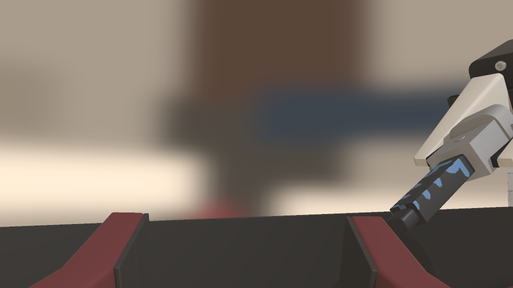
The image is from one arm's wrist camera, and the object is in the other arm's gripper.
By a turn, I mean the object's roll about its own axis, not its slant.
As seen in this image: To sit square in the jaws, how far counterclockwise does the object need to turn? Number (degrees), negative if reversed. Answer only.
-18
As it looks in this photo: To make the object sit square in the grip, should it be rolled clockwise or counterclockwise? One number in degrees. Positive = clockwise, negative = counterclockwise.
18
